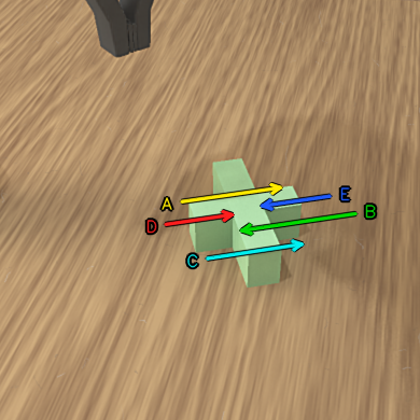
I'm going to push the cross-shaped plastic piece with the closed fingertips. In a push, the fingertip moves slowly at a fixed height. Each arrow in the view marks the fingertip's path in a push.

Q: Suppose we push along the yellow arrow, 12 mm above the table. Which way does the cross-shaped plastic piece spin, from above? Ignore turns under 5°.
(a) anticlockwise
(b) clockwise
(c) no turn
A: b
